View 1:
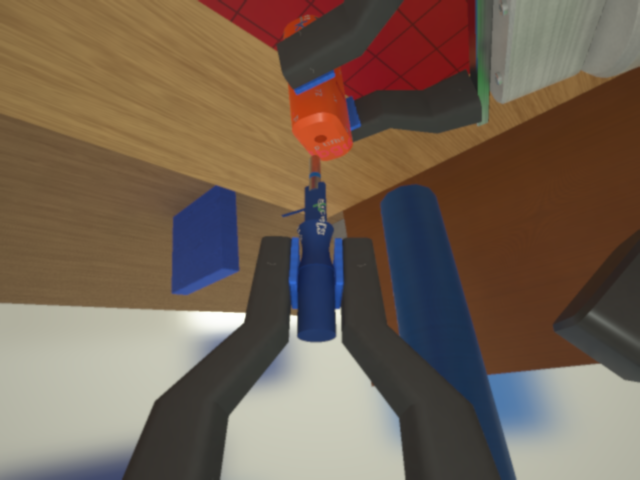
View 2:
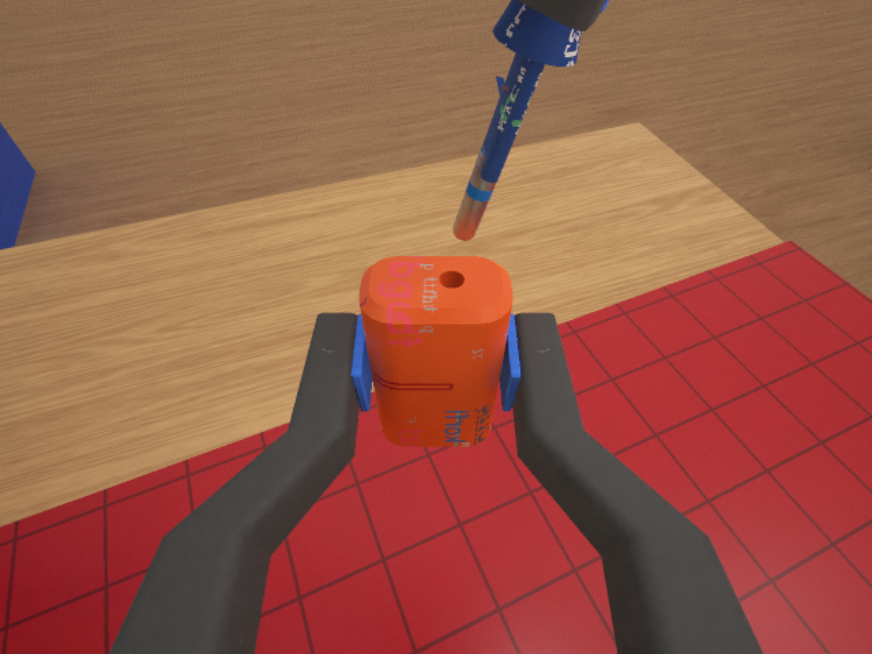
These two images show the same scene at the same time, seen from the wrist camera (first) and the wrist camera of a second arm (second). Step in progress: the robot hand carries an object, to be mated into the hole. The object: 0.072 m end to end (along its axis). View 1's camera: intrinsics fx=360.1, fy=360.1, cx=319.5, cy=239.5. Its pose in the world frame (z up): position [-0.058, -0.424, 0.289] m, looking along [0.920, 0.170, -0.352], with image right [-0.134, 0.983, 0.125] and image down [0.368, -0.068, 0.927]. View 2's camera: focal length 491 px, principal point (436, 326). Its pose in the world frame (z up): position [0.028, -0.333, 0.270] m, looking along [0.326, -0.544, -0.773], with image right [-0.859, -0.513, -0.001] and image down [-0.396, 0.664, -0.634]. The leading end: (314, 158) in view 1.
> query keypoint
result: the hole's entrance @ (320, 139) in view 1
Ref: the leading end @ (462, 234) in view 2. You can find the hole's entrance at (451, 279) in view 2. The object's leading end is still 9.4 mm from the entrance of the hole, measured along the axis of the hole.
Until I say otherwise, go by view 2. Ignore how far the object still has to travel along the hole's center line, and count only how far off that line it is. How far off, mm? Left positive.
-1.8 mm
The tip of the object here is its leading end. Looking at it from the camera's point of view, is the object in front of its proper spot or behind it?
behind
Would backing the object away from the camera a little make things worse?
Yes
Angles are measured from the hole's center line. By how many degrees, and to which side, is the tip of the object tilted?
15° to the left
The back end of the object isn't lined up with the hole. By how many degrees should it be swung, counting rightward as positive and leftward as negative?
-15°
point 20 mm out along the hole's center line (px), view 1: (325, 182)
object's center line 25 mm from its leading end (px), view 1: (315, 207)
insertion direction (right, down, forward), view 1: [-0.10, -0.93, 0.35]
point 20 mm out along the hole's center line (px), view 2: (454, 195)
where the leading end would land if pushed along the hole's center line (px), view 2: (460, 270)
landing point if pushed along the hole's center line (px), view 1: (312, 138)
